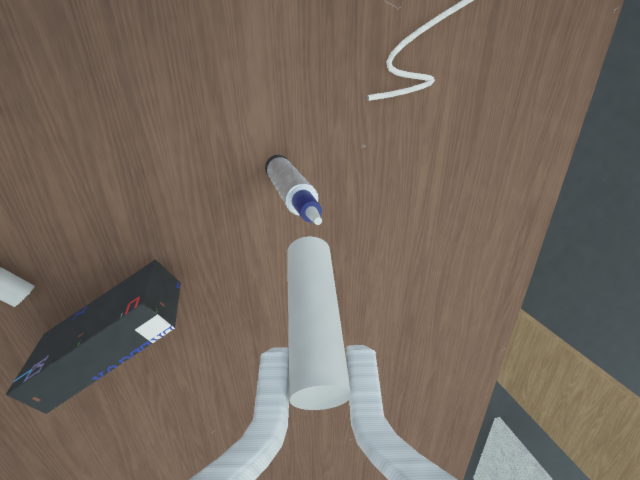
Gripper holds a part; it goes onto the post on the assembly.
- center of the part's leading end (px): (308, 251)
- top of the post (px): (318, 221)
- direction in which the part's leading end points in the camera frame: [-0.08, -0.69, 0.72]
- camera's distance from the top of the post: 14.0 cm
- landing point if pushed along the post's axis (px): (294, 226)
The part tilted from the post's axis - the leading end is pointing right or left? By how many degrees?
right, 11 deg
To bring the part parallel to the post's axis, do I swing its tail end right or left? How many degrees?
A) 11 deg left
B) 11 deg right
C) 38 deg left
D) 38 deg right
B
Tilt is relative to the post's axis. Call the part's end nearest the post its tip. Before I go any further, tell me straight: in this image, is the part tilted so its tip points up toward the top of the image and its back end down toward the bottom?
Yes
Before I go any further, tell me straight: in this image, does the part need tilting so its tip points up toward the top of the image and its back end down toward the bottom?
No
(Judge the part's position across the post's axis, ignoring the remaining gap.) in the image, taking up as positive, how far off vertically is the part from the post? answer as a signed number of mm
-0.9 mm
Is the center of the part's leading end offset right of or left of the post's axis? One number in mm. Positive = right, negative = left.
-10.6
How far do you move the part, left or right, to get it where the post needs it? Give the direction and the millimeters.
10.6 mm right
